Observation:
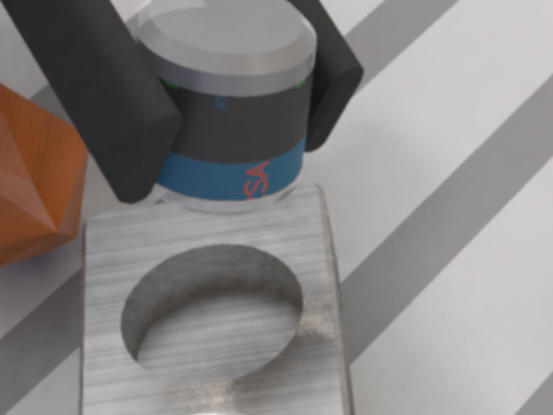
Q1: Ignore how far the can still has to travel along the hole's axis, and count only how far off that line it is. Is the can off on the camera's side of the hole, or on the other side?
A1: the other side
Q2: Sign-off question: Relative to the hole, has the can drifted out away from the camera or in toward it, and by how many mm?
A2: Out away from the camera, 2 mm
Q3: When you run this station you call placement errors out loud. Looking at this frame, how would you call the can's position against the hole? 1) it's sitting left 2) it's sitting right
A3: 2
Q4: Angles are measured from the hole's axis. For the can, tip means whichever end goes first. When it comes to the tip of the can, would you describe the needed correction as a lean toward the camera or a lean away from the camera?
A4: Away
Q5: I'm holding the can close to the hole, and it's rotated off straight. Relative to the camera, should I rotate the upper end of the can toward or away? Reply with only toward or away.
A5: toward
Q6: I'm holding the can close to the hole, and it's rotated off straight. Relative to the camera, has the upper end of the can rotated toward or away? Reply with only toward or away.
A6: away
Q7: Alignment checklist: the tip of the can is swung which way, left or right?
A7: left
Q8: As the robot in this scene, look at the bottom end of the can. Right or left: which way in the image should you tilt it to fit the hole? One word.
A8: right
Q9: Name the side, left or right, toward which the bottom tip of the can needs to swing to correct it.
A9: right
